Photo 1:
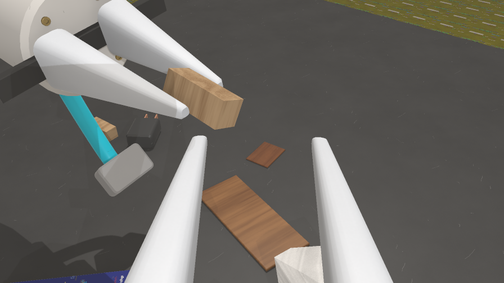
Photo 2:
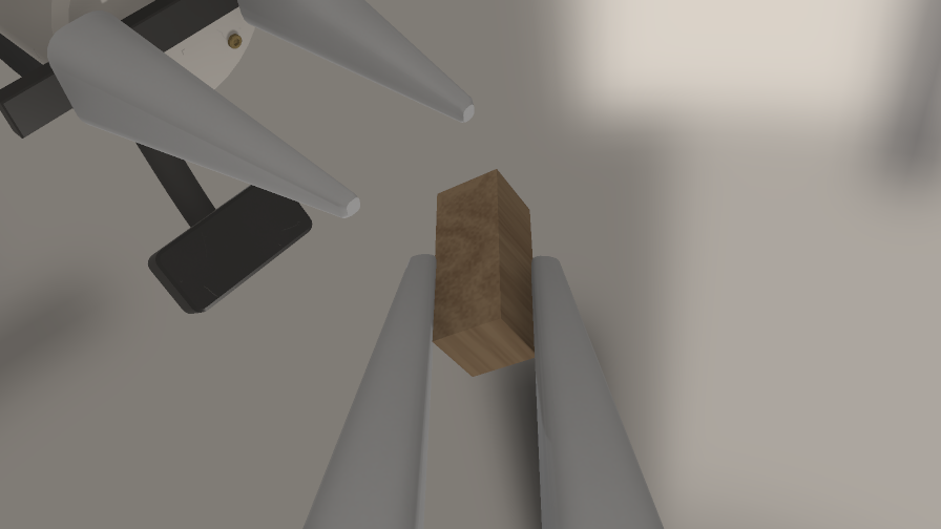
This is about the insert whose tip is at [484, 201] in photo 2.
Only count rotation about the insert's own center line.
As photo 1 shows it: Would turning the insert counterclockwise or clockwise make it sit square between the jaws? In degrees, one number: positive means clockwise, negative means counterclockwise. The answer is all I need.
-31
